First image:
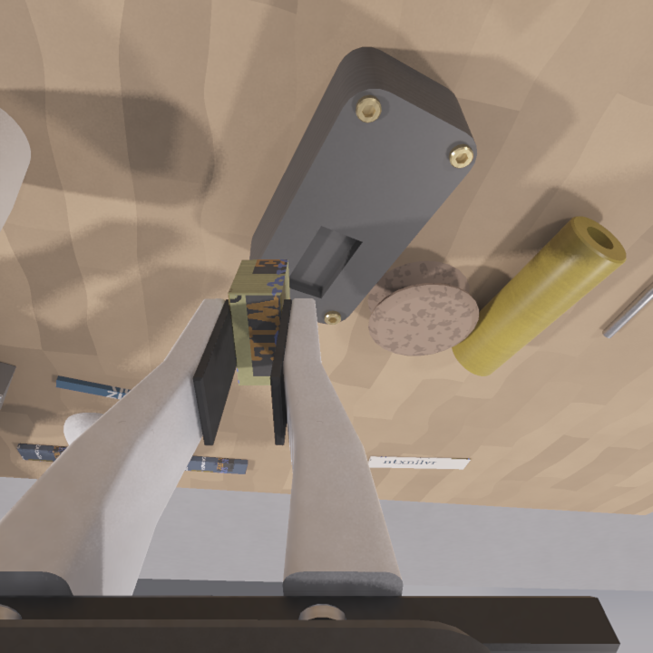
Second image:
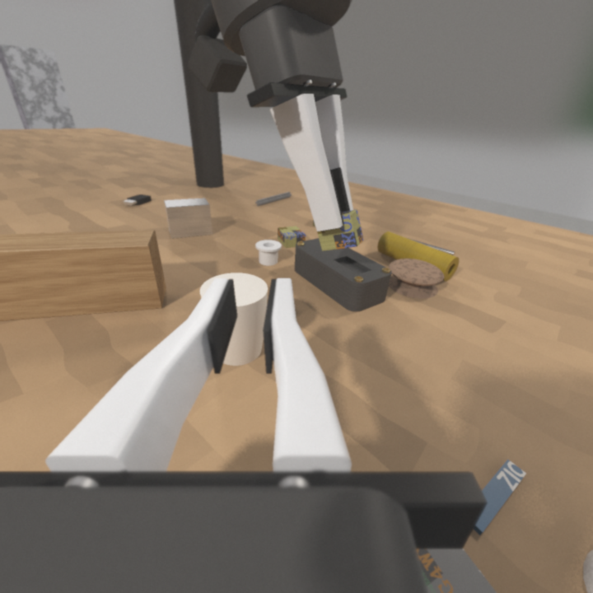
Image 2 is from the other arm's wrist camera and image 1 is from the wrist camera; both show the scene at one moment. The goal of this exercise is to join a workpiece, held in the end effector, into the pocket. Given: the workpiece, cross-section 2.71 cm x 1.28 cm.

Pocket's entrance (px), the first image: (321, 265)
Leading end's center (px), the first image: (268, 302)
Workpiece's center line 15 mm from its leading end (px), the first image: (262, 328)
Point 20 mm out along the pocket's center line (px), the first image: (322, 311)
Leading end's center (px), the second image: (342, 245)
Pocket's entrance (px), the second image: (352, 264)
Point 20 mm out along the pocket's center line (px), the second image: (356, 240)
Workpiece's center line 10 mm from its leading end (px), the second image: (339, 232)
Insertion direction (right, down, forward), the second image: [-0.05, 0.85, 0.53]
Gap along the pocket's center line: 20 mm
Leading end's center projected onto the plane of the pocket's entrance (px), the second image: (339, 270)
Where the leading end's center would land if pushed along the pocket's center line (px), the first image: (271, 256)
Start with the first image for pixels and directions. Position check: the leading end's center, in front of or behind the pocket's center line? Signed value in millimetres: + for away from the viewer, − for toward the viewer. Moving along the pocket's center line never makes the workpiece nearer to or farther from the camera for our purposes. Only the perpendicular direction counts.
-3
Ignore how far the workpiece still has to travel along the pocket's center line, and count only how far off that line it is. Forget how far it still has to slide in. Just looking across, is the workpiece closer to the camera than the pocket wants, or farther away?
closer
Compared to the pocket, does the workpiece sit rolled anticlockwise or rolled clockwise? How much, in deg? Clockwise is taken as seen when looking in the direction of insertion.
27 deg anticlockwise
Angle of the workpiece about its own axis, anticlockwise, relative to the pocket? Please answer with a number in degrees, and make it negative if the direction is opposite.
27
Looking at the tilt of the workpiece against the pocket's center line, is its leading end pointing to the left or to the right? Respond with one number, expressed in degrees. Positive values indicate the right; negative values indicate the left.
3
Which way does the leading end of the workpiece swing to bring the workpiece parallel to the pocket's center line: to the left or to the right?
Left
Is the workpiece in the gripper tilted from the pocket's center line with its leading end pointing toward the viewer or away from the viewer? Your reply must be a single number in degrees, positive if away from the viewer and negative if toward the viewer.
21
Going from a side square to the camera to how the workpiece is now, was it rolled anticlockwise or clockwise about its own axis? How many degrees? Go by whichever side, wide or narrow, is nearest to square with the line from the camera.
16 deg anticlockwise
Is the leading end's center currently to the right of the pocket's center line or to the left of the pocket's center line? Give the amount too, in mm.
16 mm left
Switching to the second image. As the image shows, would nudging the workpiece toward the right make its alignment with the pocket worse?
No
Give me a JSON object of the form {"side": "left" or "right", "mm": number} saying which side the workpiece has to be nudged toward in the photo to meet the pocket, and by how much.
{"side": "right", "mm": 9}
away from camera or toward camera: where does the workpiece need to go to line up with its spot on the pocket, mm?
away from camera, 14 mm
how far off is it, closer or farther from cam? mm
closer, 14 mm
